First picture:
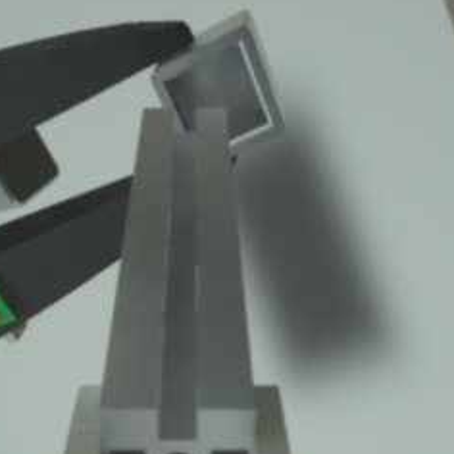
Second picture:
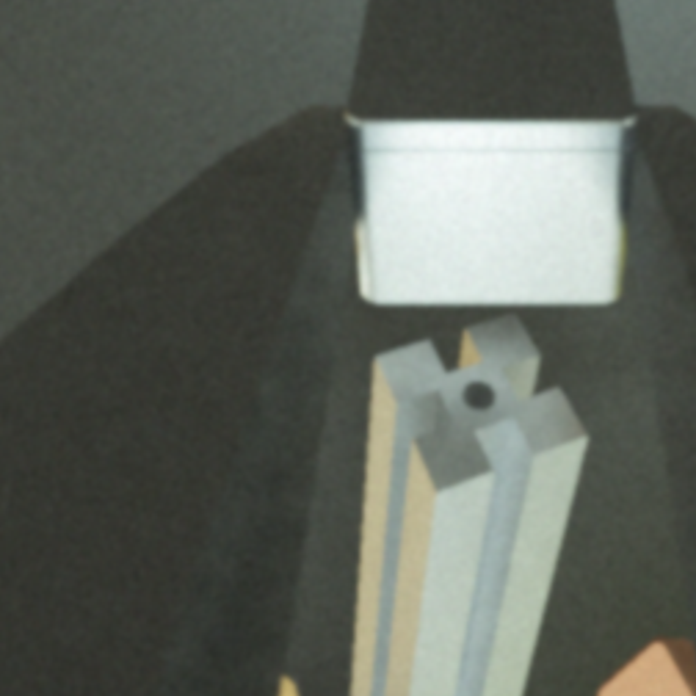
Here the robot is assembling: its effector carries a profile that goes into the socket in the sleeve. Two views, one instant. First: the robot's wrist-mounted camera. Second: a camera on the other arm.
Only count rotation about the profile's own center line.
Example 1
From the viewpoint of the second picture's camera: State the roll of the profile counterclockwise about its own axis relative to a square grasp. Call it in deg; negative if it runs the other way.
0
